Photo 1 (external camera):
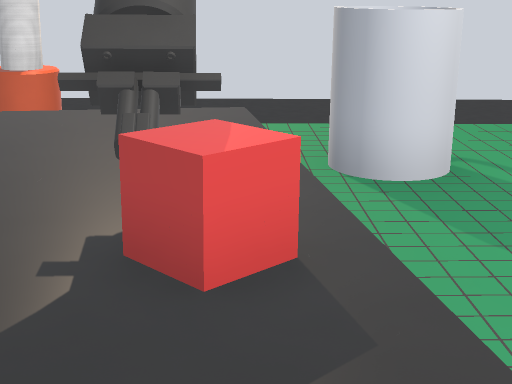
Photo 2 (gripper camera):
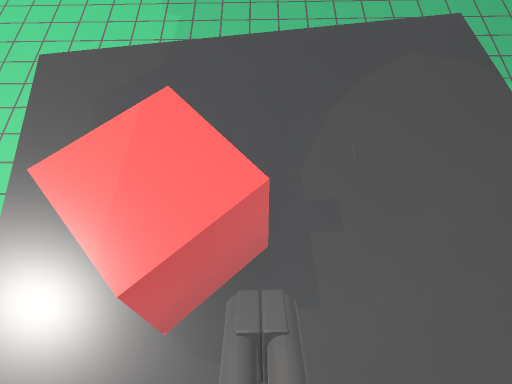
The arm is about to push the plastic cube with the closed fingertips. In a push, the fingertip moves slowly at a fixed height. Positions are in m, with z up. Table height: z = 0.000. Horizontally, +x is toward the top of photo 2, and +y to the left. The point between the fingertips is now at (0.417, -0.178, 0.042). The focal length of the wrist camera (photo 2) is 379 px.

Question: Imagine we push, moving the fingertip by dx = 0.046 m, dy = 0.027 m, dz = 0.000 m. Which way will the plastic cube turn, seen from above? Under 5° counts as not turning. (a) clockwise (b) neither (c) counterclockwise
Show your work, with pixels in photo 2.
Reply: The push goes from (261, 315) to (189, 189).
In photo 2, it goes mostly up.
The center of mass is at (165, 213). Projected to the push's height, it's at (158, 198).
The push's line passes right of the center of mass.
Pushing up, right of the center of mass, turns it counterclockwise.
Answer: c
